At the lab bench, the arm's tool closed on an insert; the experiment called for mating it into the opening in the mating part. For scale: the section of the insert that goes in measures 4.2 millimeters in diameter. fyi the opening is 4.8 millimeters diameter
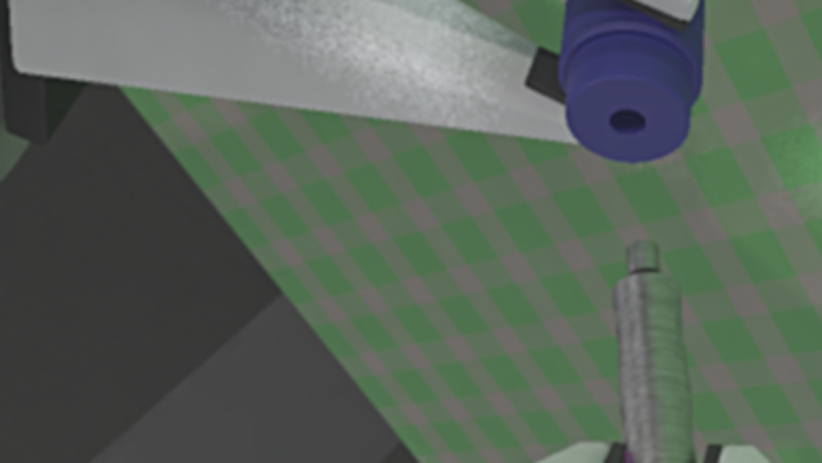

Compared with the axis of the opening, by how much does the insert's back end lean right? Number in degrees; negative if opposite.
6.7

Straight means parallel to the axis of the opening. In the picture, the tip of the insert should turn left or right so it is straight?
right
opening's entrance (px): [627, 123]
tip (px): [642, 249]
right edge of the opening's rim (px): [646, 124]
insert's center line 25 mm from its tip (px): [658, 426]
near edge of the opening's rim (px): [628, 110]
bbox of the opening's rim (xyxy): [609, 110, 646, 135]
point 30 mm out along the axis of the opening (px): [614, 311]
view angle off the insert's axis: 53.3°
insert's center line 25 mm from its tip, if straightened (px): [632, 426]
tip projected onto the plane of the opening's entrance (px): [649, 124]
